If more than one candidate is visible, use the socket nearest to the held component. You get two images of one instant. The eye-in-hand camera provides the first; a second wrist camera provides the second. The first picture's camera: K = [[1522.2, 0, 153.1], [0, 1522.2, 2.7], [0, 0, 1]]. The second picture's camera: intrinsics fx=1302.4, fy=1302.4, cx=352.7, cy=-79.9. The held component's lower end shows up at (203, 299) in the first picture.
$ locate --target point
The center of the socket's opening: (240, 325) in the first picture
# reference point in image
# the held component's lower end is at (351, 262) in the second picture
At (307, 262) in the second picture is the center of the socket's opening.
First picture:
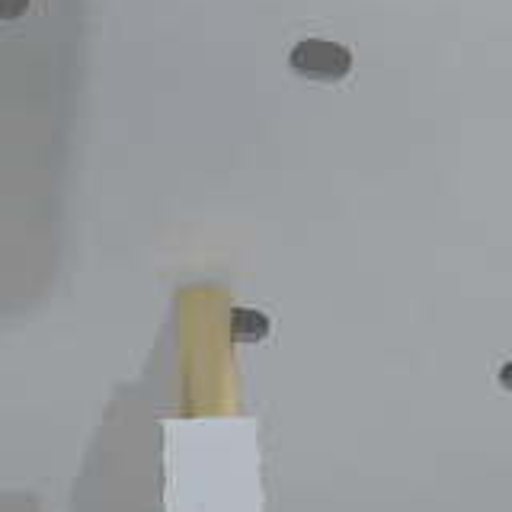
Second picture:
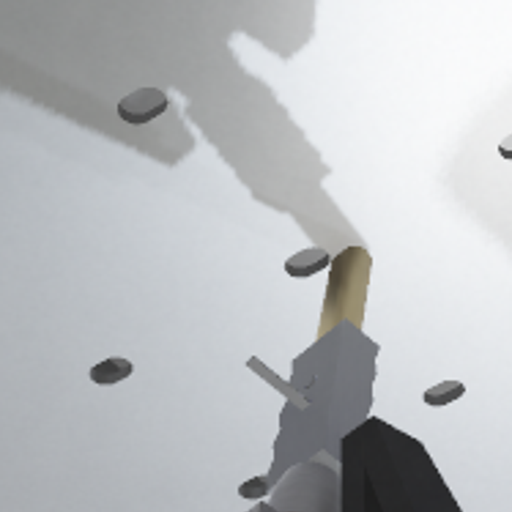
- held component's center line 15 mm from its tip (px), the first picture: (209, 443)
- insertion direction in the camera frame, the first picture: [0.00, -0.42, 0.91]
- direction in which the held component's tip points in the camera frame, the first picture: [-0.01, -0.63, 0.78]
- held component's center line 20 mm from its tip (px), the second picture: (328, 396)
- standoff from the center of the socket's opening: 0.6 mm
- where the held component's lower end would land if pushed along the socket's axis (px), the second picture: (351, 258)
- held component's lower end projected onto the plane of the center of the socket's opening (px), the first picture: (203, 295)
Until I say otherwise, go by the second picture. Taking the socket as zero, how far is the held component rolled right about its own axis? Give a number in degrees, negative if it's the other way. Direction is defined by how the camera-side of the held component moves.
-12
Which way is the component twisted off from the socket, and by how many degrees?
Counterclockwise, 12°
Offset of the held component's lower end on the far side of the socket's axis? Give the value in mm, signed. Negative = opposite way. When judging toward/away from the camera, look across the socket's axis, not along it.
-0.1
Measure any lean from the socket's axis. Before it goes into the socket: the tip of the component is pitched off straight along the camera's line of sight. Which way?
Away from the lens
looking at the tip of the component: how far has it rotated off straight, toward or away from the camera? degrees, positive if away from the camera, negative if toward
+10°
